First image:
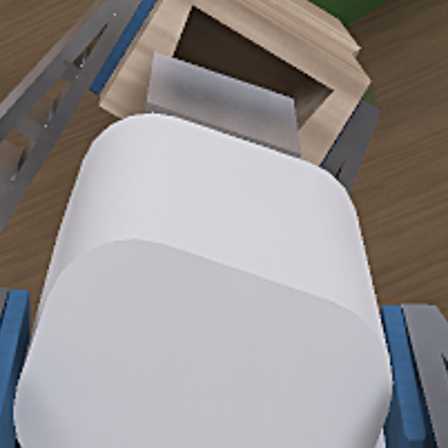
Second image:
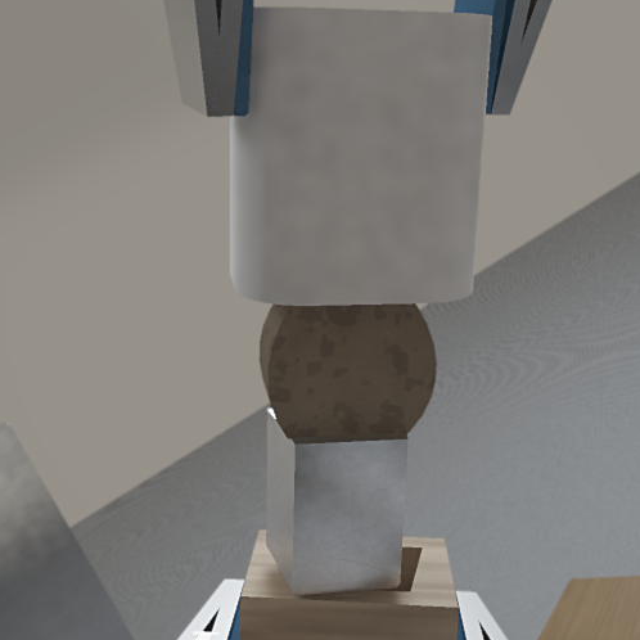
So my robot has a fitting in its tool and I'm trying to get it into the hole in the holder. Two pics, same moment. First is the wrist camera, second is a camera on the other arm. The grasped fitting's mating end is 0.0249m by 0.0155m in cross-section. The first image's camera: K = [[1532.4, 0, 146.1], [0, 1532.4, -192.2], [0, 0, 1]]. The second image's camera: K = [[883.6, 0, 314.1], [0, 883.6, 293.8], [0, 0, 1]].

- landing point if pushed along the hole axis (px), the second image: (337, 577)
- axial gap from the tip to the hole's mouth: 2 mm
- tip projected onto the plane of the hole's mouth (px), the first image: (208, 112)
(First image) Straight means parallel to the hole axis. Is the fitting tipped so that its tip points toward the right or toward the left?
Its tip points toward the right.
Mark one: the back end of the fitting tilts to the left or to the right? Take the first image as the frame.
left
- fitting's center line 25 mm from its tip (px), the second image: (342, 442)
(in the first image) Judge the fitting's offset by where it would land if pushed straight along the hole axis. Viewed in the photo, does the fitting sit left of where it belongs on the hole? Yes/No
Yes
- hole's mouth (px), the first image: (235, 93)
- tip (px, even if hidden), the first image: (209, 114)
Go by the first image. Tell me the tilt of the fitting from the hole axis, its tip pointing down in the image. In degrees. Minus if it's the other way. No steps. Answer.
-5.2
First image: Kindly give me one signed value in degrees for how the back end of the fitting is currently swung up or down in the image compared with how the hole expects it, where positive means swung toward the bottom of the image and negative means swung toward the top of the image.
+5.2°
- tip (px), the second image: (338, 568)
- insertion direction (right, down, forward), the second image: [-0.03, 0.99, 0.15]
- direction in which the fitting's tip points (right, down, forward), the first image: [0.05, -0.12, 0.99]
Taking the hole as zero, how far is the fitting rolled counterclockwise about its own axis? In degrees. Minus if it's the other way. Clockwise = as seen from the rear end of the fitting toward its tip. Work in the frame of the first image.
12.7
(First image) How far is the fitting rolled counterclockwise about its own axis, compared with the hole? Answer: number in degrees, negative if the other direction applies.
12.7
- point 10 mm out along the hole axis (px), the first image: (238, 106)
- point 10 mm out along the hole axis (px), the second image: (351, 515)
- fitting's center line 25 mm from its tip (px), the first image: (207, 165)
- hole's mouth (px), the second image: (350, 565)
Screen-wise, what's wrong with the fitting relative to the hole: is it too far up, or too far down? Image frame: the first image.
It's too far down on the screen.
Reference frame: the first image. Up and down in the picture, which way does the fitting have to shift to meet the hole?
Up
